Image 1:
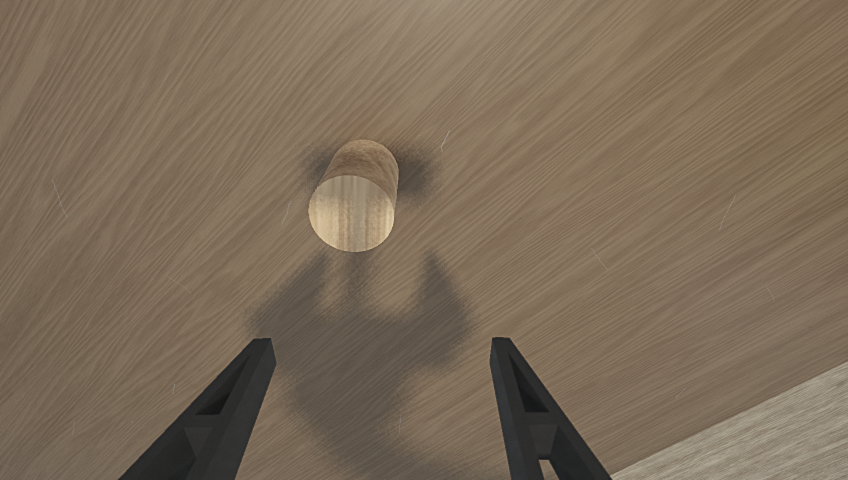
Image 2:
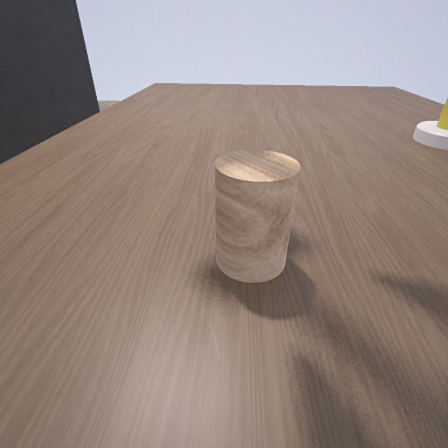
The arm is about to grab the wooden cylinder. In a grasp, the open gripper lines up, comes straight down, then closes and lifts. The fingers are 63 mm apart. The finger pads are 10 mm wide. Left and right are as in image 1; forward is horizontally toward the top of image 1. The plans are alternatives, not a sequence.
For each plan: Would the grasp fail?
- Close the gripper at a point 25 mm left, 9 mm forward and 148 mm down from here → Yes.
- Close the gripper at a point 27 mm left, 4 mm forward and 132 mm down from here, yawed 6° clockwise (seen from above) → Yes.
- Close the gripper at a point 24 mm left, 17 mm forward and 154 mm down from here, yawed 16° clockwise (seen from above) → Yes.
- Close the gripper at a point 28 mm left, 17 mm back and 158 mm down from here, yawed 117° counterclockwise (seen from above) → No.
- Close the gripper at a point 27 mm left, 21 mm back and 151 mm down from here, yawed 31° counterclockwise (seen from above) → No.
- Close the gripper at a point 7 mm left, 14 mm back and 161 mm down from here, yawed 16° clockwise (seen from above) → Yes.
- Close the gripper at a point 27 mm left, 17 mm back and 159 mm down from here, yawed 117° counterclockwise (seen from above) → No.
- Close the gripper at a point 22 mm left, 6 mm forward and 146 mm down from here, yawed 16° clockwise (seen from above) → Yes.
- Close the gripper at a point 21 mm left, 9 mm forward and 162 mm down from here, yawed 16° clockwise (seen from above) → Yes.
